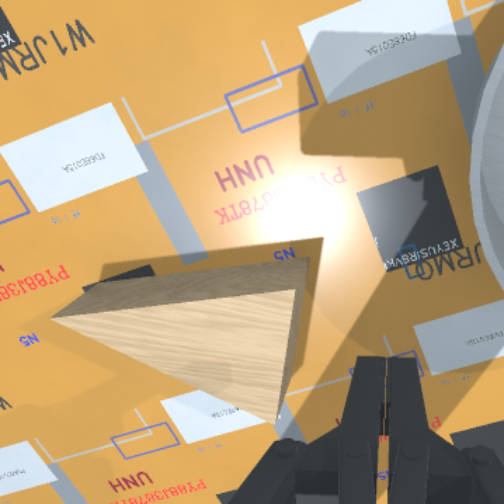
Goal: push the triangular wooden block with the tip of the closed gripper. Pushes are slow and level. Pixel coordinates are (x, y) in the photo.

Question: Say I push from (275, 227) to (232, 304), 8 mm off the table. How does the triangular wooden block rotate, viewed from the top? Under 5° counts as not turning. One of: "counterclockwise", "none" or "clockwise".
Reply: clockwise
